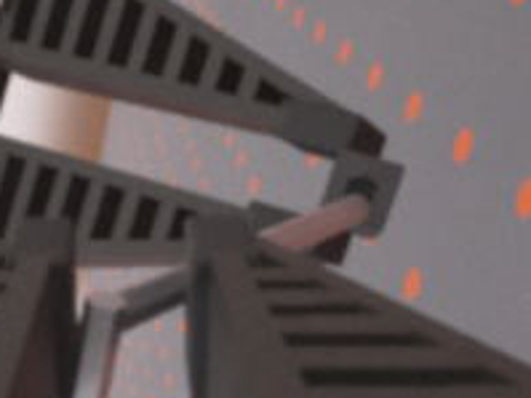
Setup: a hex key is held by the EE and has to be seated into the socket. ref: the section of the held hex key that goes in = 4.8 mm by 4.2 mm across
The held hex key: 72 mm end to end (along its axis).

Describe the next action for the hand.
Swing the hex key's tail end 23 degrees right and 13 degrees up in the image, pivoting on its leading end. Shift the hex key 0.6 mm right and 3.0 mm up in the image. Then push it straight in.

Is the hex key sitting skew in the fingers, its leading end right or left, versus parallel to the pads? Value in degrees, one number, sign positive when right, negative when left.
35
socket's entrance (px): [360, 190]
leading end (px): [356, 208]
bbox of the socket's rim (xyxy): [344, 175, 376, 206]
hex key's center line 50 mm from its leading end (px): [195, 278]
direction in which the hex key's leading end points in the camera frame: [0.62, -0.27, 0.73]
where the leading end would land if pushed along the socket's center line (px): [356, 209]
